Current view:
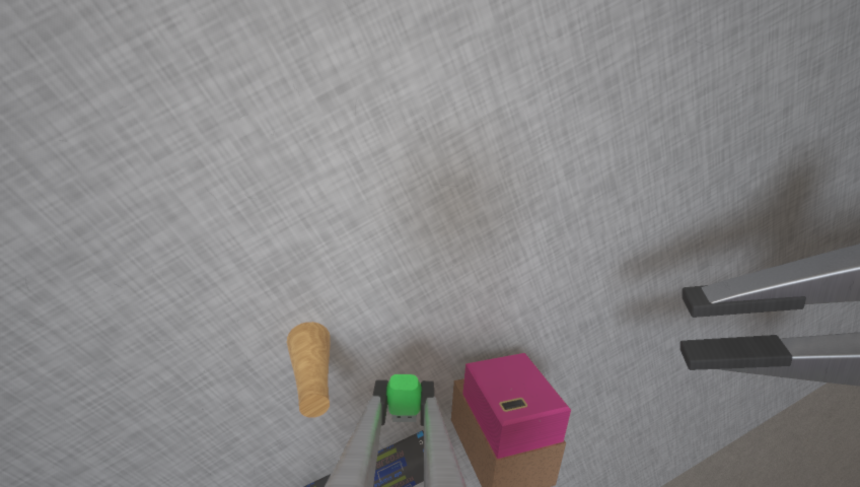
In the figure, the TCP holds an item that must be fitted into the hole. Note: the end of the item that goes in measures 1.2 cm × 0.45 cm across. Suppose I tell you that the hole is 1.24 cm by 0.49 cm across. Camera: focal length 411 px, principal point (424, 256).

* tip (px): (404, 417)
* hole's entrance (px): (513, 404)
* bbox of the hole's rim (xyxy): [500, 398, 526, 410]
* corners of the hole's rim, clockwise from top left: (500, 403), (521, 398), (526, 405), (505, 410)
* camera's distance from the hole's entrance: 23.9 cm
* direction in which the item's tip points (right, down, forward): [-0.03, 0.73, 0.69]
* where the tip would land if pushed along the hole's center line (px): (404, 422)

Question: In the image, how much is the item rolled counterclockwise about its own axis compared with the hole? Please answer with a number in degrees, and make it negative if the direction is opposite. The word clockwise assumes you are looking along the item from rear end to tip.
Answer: -17

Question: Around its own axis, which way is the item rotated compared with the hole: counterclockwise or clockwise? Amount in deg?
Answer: 17° clockwise

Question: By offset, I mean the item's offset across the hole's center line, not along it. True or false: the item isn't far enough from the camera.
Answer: True

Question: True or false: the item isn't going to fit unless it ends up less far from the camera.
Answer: False

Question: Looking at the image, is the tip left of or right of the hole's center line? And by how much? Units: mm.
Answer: 55 mm left

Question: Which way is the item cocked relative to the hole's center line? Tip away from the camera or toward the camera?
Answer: away

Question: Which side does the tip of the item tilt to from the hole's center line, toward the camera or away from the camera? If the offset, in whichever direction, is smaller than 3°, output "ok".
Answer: away

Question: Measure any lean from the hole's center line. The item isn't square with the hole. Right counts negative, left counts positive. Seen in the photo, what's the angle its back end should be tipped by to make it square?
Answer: 2°

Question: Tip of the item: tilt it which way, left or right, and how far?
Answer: 2° to the right
